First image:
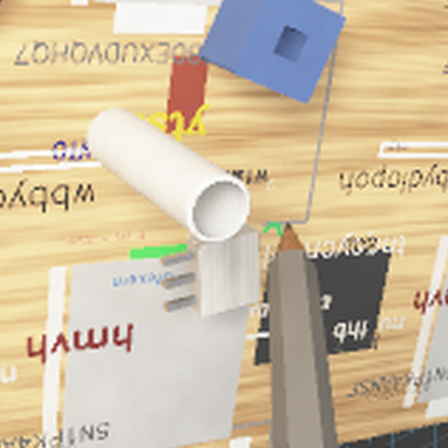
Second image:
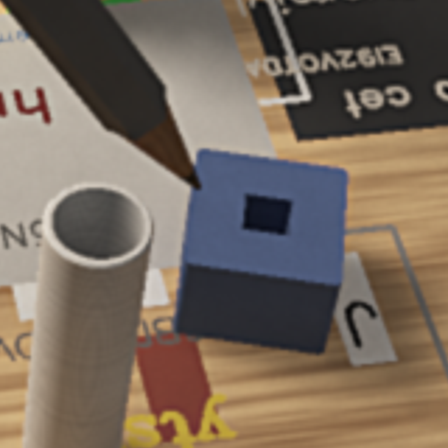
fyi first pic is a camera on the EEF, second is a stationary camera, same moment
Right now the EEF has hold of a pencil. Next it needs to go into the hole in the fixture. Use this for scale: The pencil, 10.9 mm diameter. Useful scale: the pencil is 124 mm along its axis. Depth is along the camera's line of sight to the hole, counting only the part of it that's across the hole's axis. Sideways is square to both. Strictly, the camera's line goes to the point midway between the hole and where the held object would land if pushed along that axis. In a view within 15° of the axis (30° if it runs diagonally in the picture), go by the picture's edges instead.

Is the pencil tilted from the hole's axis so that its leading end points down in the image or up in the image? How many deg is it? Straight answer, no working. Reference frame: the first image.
19° up
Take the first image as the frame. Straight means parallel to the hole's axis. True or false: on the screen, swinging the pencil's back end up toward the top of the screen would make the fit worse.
False
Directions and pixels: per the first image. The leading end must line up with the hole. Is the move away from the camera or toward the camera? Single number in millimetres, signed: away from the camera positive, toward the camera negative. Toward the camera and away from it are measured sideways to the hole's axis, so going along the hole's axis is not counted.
-13.4
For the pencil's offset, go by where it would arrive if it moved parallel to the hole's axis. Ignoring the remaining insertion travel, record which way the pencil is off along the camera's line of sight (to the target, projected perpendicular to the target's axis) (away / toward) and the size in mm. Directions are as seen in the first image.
Away, 13.4 mm
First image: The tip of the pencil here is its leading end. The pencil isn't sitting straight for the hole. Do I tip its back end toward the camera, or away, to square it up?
Away
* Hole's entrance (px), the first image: [219, 209]
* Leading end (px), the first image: [288, 224]
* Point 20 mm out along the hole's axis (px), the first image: [262, 239]
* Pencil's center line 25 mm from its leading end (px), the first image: [291, 269]
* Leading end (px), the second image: [198, 187]
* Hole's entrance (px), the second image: [98, 223]
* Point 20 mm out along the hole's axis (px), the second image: [109, 137]
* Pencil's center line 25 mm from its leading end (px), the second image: [135, 108]
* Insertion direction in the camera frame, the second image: [-0.02, 0.69, 0.72]
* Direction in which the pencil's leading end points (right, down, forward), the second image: [0.46, 0.50, 0.74]
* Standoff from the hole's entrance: 8.1 mm
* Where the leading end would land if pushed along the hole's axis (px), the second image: [192, 221]
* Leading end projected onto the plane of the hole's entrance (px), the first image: [270, 213]
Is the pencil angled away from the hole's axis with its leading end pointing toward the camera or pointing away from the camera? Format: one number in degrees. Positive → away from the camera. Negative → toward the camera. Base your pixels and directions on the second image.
+15
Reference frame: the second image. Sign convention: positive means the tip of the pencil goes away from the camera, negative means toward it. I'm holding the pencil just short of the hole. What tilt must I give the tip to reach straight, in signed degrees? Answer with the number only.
-15
